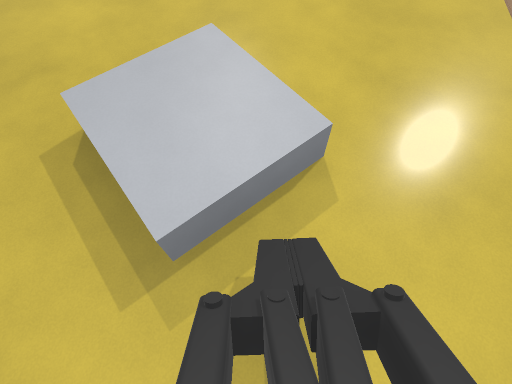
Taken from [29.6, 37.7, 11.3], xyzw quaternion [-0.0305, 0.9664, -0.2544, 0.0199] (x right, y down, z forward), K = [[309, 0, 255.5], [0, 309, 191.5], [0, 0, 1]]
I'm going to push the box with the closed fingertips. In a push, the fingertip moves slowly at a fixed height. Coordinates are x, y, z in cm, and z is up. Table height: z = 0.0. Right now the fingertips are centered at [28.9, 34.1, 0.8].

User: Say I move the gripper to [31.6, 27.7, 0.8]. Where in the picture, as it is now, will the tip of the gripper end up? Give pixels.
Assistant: [232, 114]

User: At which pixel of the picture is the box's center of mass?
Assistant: [195, 125]

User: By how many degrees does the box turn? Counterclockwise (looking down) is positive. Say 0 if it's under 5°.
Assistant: 18
